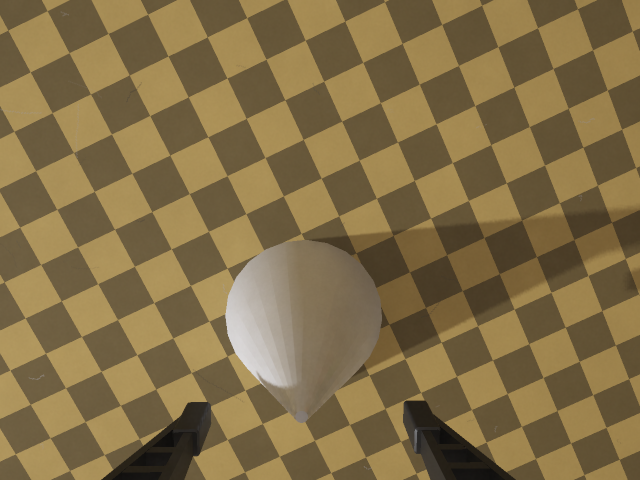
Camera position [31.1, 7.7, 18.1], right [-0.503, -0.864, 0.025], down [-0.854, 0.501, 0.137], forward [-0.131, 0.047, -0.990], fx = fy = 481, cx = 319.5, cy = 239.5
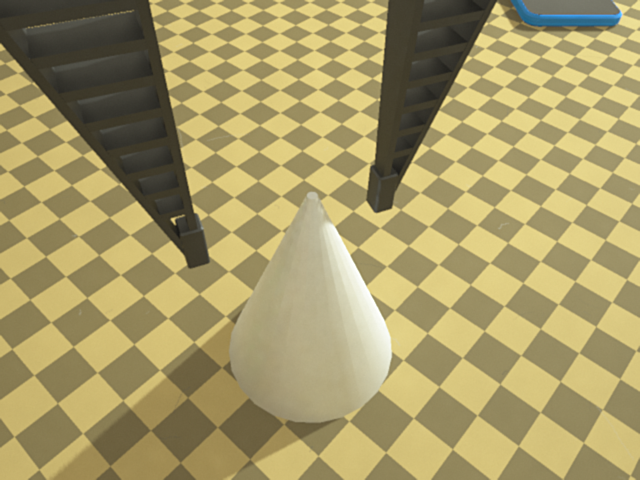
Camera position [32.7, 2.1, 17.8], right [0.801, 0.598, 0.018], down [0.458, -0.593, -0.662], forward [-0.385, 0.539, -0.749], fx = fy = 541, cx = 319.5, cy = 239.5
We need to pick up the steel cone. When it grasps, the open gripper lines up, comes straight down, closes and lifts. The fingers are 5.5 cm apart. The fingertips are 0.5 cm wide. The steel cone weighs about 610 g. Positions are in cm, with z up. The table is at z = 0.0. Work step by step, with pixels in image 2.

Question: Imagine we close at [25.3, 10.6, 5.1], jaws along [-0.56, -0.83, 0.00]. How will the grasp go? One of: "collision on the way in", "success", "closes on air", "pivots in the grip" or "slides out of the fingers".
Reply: Open fingertips: [196, 263] and [365, 222]
Their height above the table: 5.1 cm
Way in: clear.
The fingers overlap it by 1.2 cm from their tips.
They meet a corner or a slope.
That's too steep for friction to hold.
Answer: slides out of the fingers
